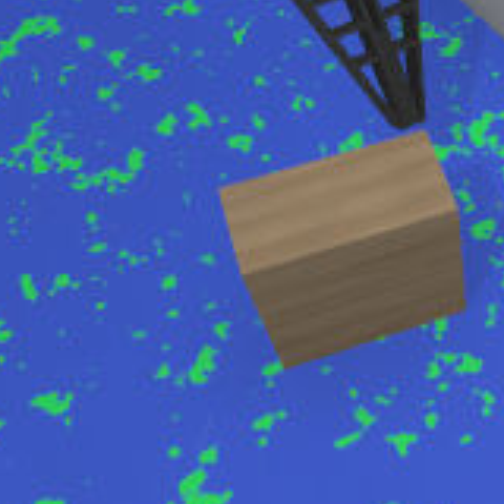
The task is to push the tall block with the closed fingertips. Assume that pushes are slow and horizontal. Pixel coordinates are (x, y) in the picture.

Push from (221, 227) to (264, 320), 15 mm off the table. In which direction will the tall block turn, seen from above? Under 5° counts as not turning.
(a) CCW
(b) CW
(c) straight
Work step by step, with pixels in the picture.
In the picture, it goes mostly down.
The center of mass is at (352, 254). Projected to the push's height, it's at (358, 280).
The push's line passes left of the center of mass.
Pushing down, left of the center of mass, turns it counterclockwise.
Answer: a
